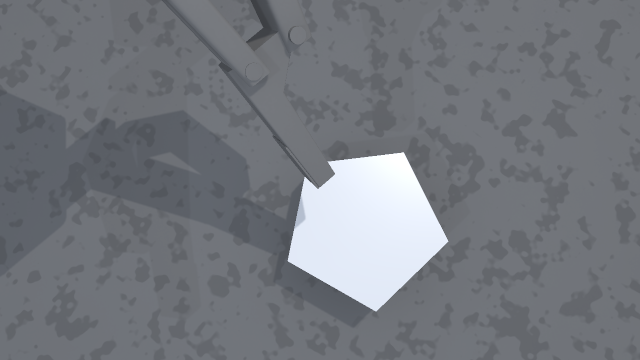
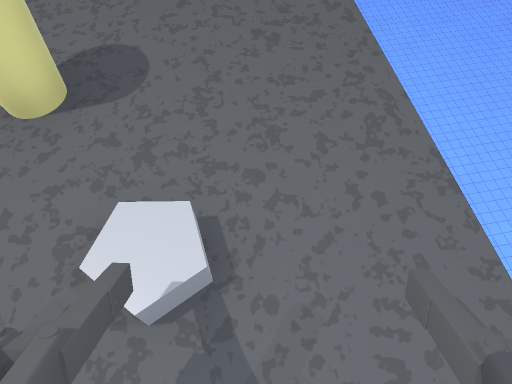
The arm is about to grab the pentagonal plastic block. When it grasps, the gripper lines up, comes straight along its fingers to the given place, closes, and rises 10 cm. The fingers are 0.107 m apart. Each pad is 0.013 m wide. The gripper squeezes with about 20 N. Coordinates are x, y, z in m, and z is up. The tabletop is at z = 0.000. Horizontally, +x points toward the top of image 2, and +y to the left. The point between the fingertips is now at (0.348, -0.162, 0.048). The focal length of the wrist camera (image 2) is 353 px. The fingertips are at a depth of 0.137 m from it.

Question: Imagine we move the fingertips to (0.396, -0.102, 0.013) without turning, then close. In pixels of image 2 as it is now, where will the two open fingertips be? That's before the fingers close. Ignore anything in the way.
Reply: (61, 213) and (254, 216)

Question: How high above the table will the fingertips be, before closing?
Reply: 0.013 m

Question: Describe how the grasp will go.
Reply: It's held firmly, and lifts cleanly.

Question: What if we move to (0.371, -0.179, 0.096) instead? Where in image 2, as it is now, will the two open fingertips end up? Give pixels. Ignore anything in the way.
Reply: (151, 158) and (501, 161)
